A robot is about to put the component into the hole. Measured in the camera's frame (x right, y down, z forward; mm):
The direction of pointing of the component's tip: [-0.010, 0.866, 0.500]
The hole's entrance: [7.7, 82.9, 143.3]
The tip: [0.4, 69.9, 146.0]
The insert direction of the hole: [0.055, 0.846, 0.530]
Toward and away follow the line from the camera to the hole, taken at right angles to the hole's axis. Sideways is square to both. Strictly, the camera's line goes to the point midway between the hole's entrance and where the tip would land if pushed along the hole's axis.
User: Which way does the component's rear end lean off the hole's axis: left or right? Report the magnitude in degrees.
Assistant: Right, 4°
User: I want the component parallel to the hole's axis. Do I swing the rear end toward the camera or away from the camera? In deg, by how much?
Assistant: Toward, 2°
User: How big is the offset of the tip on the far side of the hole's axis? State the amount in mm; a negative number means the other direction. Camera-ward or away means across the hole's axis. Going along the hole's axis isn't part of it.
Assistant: +9.4
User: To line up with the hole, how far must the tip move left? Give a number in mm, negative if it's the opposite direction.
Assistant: -6.4
